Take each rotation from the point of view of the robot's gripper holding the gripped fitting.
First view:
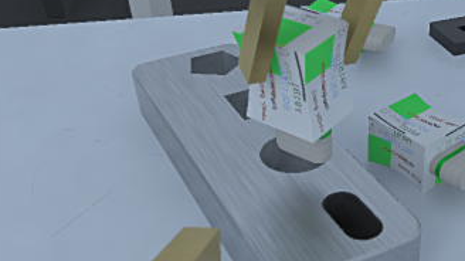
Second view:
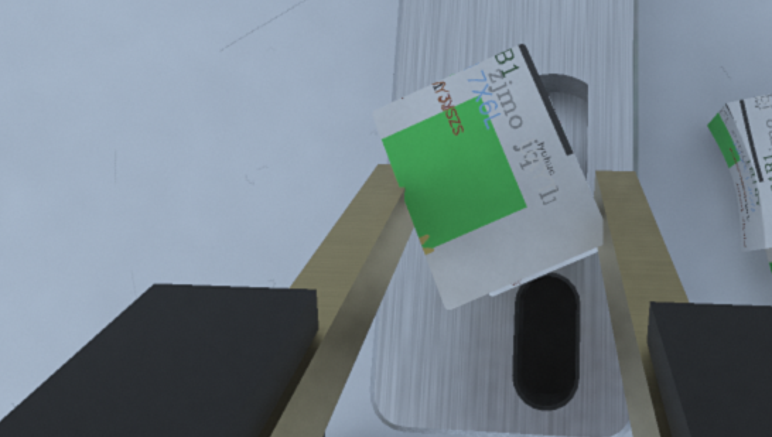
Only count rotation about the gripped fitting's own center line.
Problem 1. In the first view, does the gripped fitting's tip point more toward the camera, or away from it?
Away
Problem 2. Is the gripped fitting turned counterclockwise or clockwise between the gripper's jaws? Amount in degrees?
25° counterclockwise
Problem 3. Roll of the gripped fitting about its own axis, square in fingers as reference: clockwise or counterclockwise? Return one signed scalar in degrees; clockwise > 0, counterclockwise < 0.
-25
